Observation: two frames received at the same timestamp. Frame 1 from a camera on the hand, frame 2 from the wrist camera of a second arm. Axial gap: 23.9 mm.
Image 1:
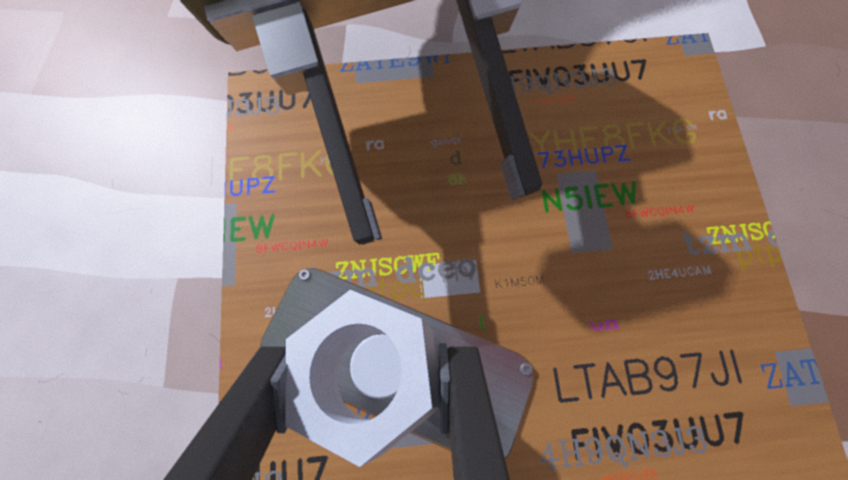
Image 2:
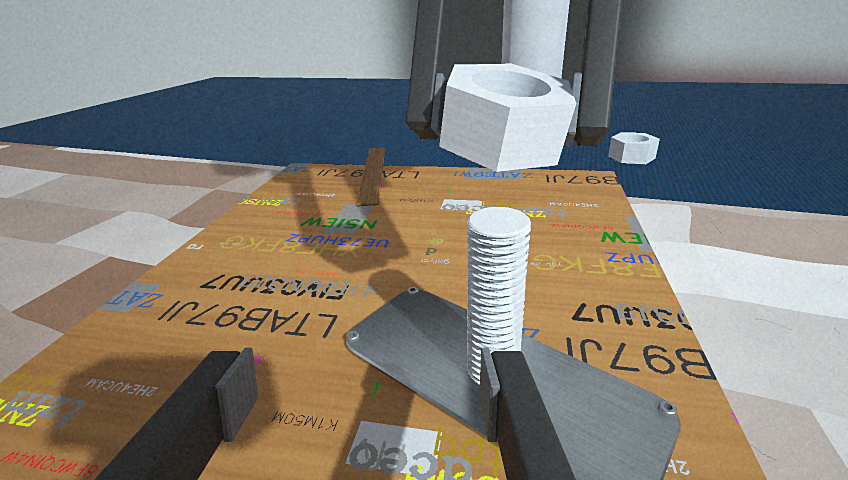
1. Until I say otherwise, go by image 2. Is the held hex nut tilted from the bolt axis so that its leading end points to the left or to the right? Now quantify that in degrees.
Left, 9°
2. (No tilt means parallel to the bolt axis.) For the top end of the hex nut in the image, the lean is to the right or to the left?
right
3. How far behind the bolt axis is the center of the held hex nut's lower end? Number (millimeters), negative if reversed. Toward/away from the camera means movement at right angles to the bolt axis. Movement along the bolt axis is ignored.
2
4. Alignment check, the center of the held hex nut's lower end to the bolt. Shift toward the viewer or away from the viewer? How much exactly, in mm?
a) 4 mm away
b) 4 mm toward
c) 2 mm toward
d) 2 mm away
c
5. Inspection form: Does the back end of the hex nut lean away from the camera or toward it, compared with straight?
The back end leans 7° toward the camera.
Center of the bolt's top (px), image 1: x=380, y=366
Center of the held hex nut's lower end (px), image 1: x=376, y=375
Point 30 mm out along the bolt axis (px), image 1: x=368, y=370
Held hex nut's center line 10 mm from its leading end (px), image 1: x=364, y=373
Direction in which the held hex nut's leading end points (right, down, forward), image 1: [0.17, 0.35, 0.92]
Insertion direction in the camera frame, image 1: [0.00, 0.26, 0.97]
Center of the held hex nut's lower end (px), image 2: x=498, y=142
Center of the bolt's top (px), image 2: x=499, y=219
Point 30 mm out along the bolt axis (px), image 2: x=503, y=122
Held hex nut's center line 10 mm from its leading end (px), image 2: x=505, y=108
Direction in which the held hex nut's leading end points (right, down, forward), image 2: [-0.09, 0.79, 0.61]
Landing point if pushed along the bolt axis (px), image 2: x=495, y=216
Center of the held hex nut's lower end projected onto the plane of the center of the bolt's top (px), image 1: x=384, y=370
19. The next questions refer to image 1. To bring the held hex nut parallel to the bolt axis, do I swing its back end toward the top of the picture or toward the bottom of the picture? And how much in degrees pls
Down, 6°
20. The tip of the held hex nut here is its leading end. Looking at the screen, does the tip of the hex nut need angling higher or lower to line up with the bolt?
Higher
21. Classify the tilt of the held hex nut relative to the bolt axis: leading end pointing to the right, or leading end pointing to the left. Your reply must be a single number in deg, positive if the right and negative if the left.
10
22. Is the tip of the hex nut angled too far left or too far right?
Too far right
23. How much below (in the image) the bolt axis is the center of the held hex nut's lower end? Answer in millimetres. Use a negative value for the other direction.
1
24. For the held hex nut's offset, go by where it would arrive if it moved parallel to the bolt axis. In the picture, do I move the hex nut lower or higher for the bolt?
Move it higher in the picture.
